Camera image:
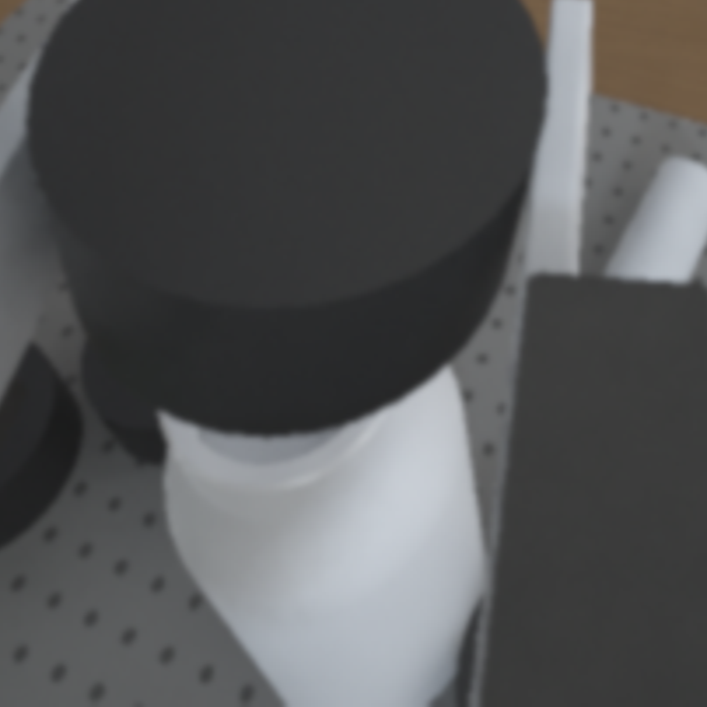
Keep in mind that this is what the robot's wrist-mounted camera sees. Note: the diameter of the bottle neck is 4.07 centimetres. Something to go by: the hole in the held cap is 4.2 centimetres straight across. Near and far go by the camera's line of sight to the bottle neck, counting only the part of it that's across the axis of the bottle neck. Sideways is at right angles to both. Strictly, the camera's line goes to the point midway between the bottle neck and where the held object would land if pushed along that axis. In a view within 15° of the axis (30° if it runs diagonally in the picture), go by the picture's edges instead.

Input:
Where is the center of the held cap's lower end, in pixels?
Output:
(305, 208)
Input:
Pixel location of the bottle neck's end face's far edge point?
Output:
(254, 259)
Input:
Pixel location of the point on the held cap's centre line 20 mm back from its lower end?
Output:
(305, 94)
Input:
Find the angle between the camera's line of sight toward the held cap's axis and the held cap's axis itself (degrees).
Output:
31.5 degrees
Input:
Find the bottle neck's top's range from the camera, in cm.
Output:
18.7 cm
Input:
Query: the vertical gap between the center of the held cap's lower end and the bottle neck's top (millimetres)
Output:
69.9 mm
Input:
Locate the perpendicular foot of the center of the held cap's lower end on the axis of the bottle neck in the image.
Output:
(182, 87)
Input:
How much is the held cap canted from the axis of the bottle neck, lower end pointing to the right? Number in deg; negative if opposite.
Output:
-8.3
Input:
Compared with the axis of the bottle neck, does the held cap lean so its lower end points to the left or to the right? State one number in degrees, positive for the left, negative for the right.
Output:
8.3
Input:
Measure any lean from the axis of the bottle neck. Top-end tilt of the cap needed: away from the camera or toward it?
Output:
The top end needs tilting 4.8° away from the camera.
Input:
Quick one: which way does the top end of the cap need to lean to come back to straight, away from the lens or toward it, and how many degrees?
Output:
Away from the lens, 4.8°
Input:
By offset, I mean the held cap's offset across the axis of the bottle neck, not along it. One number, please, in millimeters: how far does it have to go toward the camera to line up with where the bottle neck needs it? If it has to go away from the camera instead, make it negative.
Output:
-23.4 mm
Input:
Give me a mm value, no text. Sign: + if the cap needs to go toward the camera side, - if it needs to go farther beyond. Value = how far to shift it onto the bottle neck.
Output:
-23.4
